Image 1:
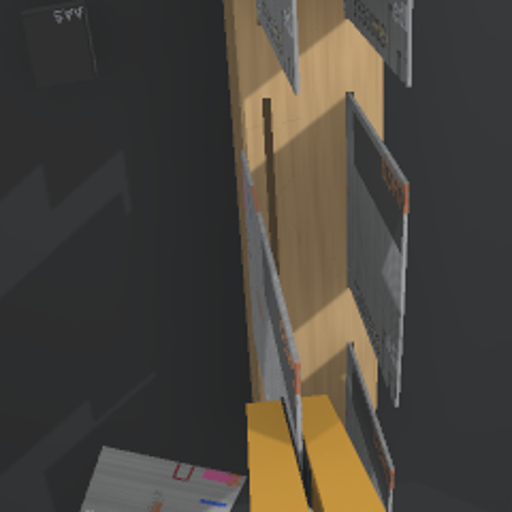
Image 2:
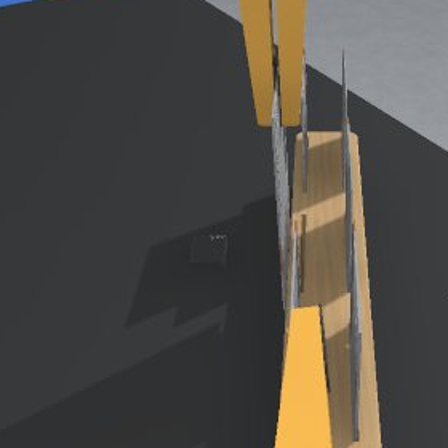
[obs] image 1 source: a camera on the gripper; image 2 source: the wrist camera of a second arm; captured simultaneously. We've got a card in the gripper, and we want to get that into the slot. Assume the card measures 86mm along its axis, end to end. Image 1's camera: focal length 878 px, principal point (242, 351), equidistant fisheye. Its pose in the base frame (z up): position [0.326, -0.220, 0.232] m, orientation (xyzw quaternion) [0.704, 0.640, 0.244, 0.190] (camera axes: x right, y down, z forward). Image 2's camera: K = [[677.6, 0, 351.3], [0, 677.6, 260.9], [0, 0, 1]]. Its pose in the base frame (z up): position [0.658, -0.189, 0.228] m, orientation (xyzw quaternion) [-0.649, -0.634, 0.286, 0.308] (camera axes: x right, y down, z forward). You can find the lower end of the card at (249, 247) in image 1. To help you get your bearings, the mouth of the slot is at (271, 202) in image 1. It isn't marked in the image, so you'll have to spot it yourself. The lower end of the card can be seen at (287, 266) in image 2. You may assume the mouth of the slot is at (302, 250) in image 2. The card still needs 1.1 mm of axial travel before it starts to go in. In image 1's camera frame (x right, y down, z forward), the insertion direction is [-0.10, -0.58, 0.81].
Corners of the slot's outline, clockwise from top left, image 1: (261, 99), (270, 98), (280, 294), (272, 294)
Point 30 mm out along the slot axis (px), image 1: (289, 261)
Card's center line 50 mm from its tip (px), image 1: (274, 364)
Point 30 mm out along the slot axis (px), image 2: (300, 195)
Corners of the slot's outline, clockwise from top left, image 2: (301, 214), (306, 214), (303, 292), (298, 292)
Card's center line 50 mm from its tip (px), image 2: (281, 167)
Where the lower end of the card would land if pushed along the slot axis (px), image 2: (287, 268)
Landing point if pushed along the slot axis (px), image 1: (248, 245)

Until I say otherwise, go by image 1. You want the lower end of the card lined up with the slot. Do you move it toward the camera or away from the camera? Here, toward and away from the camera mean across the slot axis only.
Toward

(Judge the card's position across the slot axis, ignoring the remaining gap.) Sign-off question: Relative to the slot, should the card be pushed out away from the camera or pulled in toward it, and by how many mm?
In toward the camera, 11 mm
